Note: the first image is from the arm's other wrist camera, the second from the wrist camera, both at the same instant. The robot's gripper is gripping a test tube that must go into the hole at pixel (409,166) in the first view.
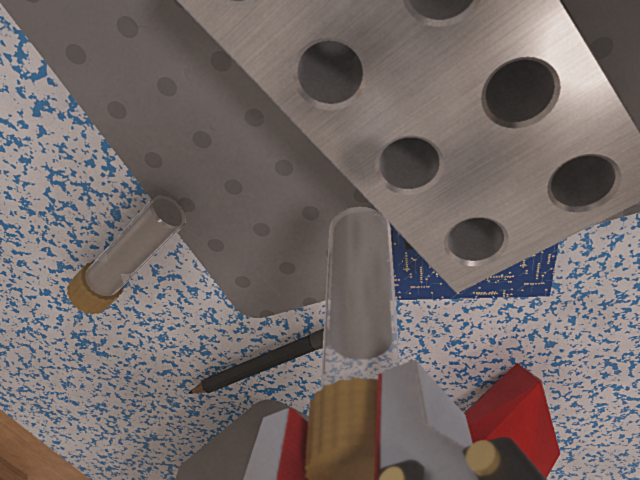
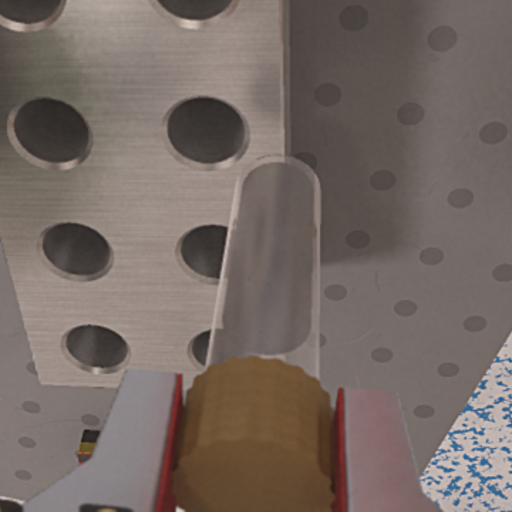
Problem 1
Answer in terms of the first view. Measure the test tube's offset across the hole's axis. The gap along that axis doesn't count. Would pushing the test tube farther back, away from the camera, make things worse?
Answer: Yes
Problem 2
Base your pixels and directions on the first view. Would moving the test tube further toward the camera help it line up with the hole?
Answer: Yes
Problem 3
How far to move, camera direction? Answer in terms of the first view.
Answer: 10 mm toward the camera.
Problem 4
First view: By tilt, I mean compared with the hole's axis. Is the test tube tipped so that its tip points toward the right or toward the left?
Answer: Its tip points toward the left.
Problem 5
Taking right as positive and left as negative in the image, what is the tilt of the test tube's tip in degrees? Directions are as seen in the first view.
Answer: -3°
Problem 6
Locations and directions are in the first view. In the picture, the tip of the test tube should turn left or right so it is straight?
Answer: right
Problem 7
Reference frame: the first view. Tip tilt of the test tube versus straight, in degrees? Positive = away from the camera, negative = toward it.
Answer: -2°
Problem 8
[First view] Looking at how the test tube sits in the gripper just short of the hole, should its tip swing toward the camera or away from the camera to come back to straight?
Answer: Its tip should swing 2° away from the camera.
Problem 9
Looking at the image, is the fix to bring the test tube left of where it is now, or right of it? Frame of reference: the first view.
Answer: The fix is to bring it right.
